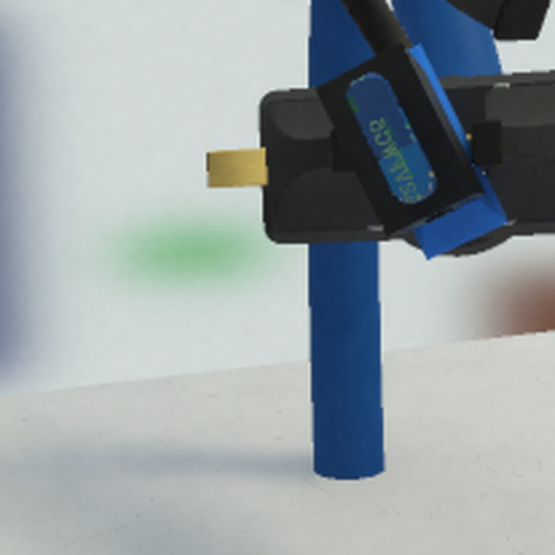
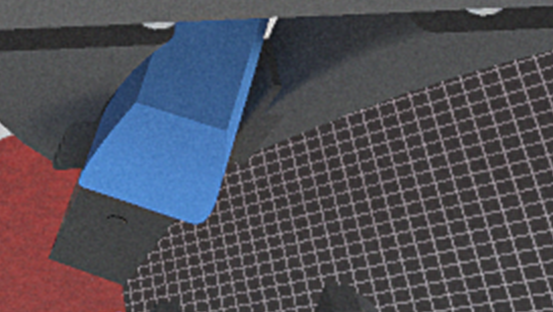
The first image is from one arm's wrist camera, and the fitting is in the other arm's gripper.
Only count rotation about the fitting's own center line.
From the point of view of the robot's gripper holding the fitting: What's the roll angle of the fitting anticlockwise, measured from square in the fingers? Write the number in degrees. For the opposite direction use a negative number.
-24
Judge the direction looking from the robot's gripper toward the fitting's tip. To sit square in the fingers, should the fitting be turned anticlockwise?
yes
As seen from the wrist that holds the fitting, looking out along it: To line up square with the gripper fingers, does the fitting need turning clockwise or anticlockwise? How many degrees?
24° anticlockwise
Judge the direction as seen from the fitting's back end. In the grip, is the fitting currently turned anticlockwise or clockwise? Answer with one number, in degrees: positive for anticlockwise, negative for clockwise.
-24
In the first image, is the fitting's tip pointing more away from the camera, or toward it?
toward
